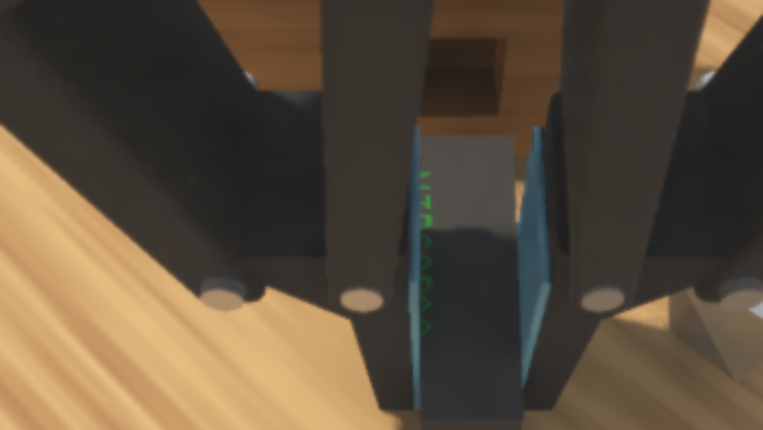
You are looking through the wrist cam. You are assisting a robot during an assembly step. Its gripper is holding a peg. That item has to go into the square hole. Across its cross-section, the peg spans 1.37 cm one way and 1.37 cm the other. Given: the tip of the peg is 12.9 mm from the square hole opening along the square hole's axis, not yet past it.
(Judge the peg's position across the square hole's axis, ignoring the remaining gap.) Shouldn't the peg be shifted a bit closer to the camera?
Yes

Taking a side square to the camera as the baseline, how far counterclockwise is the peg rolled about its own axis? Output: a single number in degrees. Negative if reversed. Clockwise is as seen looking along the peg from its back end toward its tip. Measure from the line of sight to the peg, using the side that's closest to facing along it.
-3

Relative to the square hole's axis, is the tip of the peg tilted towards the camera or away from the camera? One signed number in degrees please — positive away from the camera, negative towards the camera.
-8

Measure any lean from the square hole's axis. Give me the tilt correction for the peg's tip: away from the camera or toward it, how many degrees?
Away from the camera, 8°

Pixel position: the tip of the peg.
(465, 163)

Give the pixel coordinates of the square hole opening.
(457, 79)

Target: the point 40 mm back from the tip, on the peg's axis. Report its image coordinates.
(469, 398)

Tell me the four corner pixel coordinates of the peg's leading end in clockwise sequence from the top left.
(424, 135), (509, 135), (502, 189), (424, 189)

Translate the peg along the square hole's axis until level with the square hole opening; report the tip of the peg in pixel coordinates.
(461, 106)
